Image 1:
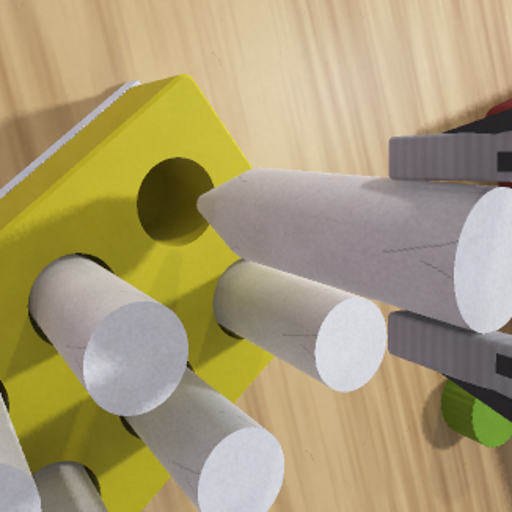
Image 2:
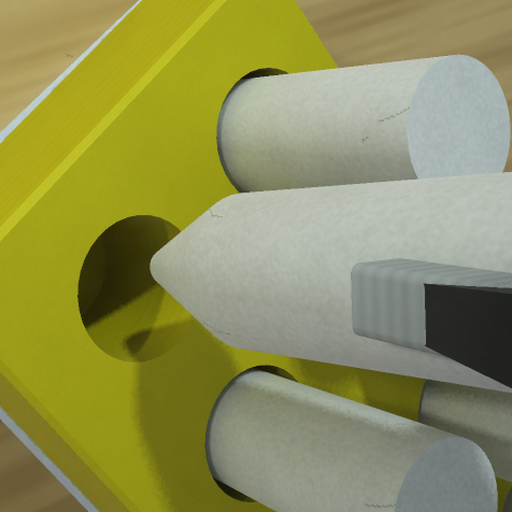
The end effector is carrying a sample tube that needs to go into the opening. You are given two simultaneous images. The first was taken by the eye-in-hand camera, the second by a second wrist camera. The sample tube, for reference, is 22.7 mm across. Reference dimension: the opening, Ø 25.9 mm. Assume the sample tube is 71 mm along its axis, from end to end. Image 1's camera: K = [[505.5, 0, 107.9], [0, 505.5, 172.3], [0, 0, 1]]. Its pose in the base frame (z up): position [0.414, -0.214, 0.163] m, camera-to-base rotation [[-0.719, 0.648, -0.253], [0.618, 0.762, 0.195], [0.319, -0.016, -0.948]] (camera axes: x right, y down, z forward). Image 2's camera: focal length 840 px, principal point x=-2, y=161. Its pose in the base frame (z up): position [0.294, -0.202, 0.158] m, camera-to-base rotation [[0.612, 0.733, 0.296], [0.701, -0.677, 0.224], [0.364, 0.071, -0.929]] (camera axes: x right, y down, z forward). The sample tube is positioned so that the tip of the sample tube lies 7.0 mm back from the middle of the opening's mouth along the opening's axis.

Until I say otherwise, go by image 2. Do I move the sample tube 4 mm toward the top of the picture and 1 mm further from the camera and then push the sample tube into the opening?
No. That move goes the wrong way. Tilt the sample tube's tail end 5.6° toward the bottom of the picture, pivoting on its tip. Move the sample tube 4 mm toward the bottom of the picture and 1 mm further from the camera. Then push it straight in.
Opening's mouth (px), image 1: x=177, y=202
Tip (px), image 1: x=204, y=204
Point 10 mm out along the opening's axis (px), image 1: x=196, y=206
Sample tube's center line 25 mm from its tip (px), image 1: x=272, y=217
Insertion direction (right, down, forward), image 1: [-0.37, -0.05, 0.93]
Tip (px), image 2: x=163, y=266
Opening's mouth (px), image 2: x=141, y=288
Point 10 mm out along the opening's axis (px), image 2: x=176, y=297
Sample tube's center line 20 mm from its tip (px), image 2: x=247, y=270
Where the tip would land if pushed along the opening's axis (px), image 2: x=139, y=262
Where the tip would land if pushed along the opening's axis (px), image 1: x=191, y=201
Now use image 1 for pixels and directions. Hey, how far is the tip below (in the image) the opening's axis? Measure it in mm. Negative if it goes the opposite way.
-1
